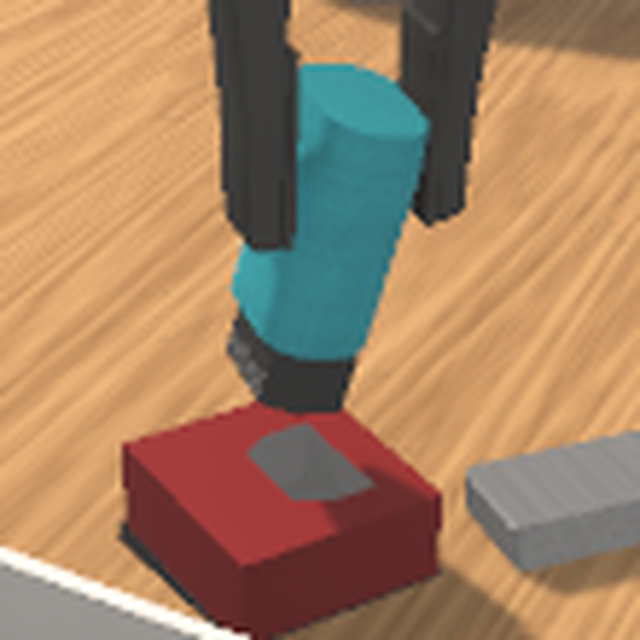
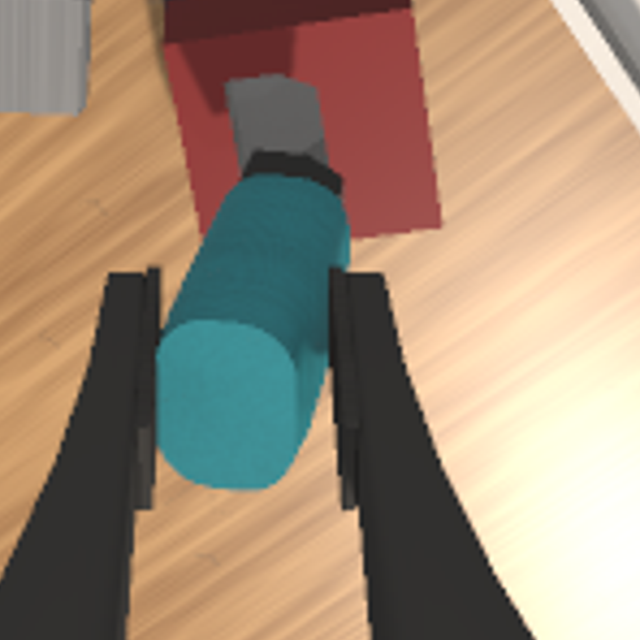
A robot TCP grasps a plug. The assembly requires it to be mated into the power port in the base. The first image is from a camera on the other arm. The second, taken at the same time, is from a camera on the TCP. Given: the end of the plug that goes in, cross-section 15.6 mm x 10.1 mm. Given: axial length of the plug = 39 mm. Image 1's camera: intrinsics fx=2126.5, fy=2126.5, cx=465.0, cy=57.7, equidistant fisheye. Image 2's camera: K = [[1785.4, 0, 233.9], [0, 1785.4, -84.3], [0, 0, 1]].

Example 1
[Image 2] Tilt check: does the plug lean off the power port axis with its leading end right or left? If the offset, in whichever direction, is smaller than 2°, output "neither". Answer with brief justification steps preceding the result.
Leading end at [298, 217]
30 mm back along its center line: [244, 357]
If it were straight, that would be at [308, 386]
The difference has a component of 63.0 px left
At about 10.58 px/mm, that's 63.0 / 10.58 = 6.0 mm
Its back end leans asin(6.0 / 30) = 12° that way, so its leading end points right
=> right
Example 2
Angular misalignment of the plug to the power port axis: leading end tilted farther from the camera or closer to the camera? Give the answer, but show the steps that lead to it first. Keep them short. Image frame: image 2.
Leading end at [298, 217]
30 mm back along its center line: [244, 357]
If it were straight, that would be at [308, 386]
The difference has a component of 26.8 px closer to the camera
At about 8.8 px/mm, that's 26.8 / 8.8 = 3.0 mm
Its back end leans asin(3.0 / 30) = 6° that way, so its leading end points farther from the camera
=> farther
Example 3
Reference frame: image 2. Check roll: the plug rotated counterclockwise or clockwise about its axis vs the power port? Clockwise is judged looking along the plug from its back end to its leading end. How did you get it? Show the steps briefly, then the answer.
Across its leading end, its midline runs from [253, 213] to [343, 222]
Matched to the power port, that would run from [254, 220] to [343, 215]
So it's rolled about 9° clockwise
=> clockwise
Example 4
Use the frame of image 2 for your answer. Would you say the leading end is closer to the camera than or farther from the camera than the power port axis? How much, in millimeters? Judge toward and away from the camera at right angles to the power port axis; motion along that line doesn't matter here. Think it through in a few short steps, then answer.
Image 2: leading end at [298, 217], power port at [279, 136]
Image 1: leading end at [278, 377], power port at [304, 465]
Let g be the gap along the axis, d the offset away from image 2's camera, and s the offset to the right in image 2
s ≈ 1.7 mm
In image 2 it looks 9.0 mm out along the axis: 0.49 g + 0.87 d - 0.01 s = 9.0
In image 1 it looks 10.5 mm out along the axis: 0.82 g + 0.51 d - 0.27 s = 10.5
Solving: g = 10.6 mm, d = 4.4 mm
=> farther, 4.4 mm
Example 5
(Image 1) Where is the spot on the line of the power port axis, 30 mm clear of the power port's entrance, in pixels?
[311, 252]
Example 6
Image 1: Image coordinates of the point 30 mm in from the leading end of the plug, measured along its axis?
[342, 164]
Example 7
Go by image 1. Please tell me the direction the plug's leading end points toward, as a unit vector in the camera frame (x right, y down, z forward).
[-0.28, 0.88, 0.38]
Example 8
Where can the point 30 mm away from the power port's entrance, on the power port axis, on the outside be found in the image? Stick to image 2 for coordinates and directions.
[286, 284]
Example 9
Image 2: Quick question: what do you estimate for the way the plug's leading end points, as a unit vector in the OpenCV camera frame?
[0.20, -0.28, 0.94]
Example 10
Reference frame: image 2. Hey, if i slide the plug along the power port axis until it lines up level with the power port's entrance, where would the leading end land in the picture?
[295, 169]
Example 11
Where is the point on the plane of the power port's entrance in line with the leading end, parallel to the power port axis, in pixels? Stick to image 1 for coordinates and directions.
[277, 449]
